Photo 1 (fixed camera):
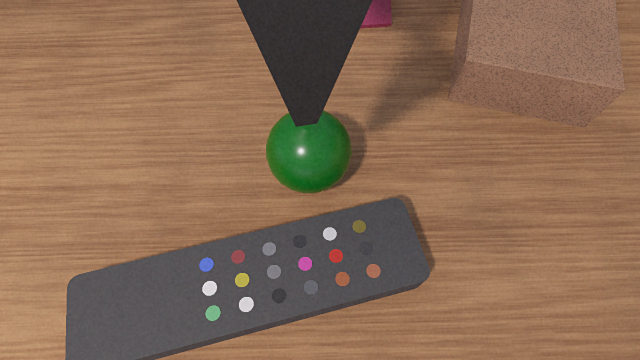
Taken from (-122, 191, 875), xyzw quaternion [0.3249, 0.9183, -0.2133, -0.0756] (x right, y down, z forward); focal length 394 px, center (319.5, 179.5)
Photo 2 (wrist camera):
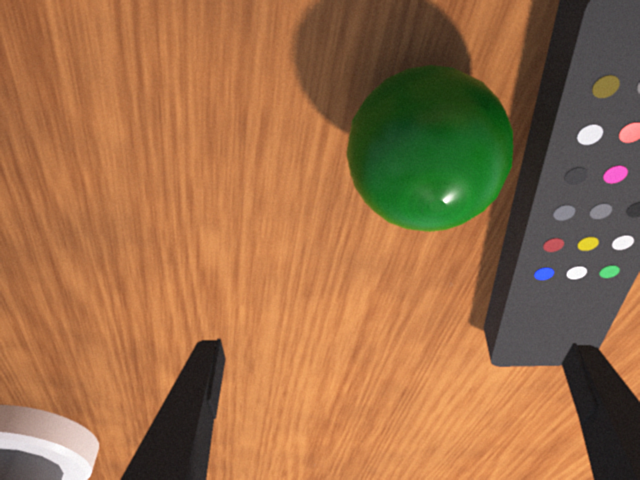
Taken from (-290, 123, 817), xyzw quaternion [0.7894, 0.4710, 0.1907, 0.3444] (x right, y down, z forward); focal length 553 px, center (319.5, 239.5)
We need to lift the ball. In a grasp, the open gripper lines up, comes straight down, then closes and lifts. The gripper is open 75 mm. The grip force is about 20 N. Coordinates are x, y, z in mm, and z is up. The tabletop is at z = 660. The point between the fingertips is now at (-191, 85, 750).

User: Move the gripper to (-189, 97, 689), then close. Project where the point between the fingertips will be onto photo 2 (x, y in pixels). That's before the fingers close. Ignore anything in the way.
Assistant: (419, 163)

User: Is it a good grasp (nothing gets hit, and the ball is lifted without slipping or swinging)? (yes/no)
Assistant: yes
